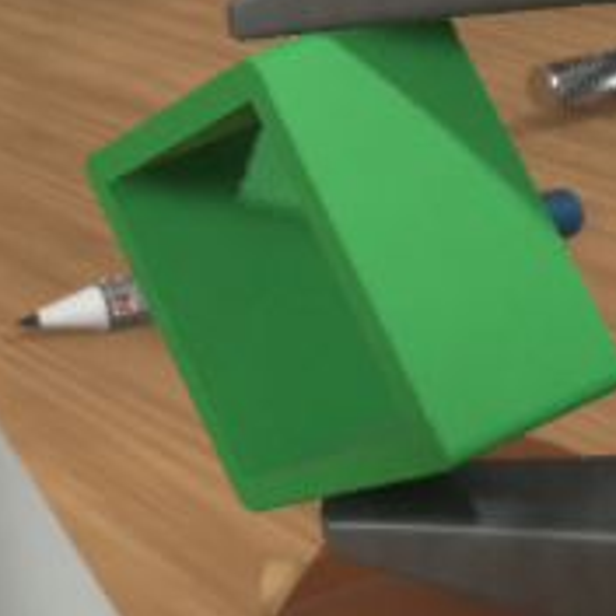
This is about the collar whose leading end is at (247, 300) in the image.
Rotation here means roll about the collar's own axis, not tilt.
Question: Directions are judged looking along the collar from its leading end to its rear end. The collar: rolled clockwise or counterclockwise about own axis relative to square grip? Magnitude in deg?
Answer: counterclockwise, 29°
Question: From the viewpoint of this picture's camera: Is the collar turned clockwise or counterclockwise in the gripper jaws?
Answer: counterclockwise
